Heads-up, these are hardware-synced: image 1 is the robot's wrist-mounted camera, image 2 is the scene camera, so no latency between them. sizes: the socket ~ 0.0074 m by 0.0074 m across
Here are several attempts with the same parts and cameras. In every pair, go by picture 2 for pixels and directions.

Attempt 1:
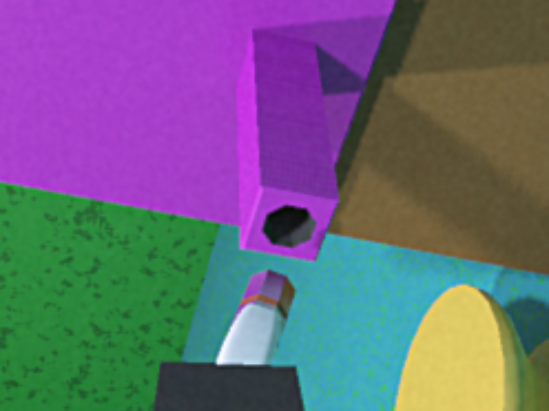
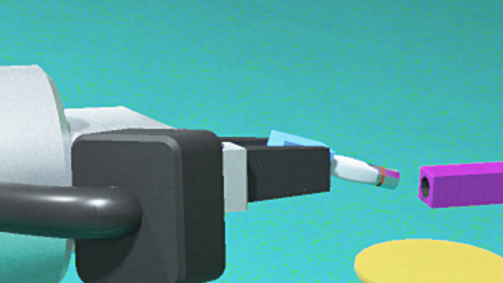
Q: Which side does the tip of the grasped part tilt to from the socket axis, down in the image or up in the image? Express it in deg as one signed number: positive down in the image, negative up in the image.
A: 15
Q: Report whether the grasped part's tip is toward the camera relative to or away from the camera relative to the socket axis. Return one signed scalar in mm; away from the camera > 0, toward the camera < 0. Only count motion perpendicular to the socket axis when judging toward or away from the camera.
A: 3
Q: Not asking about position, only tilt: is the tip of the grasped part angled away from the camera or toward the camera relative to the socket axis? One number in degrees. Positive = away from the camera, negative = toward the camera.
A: 4
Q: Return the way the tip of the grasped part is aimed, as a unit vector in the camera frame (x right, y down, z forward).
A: [0.89, 0.18, 0.42]

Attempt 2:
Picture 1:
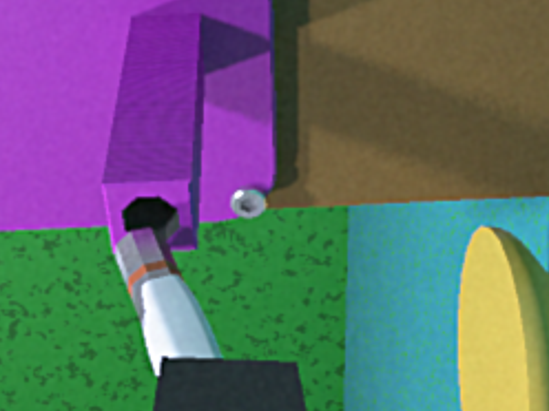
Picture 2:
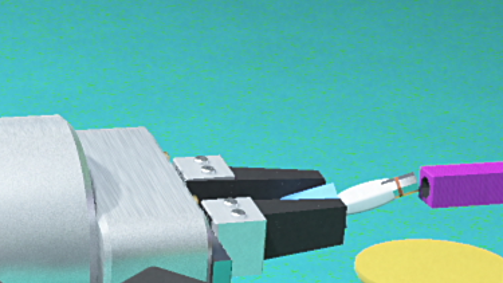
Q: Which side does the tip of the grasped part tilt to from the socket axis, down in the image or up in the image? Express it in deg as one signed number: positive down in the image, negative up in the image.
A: -14
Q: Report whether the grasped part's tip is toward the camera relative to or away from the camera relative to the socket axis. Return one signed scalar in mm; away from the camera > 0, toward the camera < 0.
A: 2
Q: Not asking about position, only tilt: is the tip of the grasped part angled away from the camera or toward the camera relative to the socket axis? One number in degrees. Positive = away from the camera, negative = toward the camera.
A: -20
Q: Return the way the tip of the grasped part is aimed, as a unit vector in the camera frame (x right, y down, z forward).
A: [0.95, -0.30, 0.00]

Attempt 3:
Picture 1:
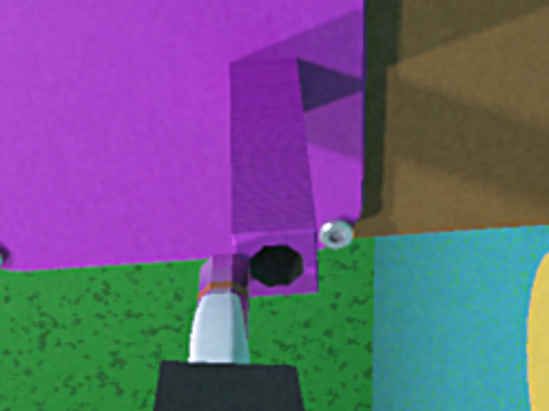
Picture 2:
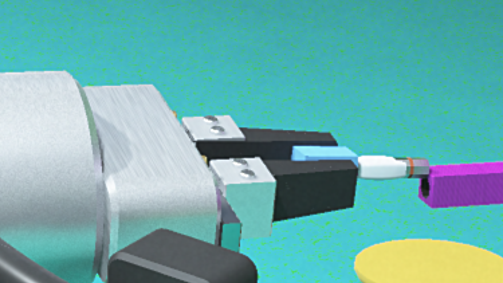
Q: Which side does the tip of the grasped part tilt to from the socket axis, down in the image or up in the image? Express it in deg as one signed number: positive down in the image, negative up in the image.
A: 3
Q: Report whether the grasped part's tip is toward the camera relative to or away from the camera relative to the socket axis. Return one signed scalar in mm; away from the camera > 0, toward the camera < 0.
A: -2
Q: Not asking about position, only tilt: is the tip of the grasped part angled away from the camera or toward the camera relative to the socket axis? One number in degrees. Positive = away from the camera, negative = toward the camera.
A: -1
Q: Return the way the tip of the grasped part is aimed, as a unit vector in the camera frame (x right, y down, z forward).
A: [0.94, -0.02, 0.35]
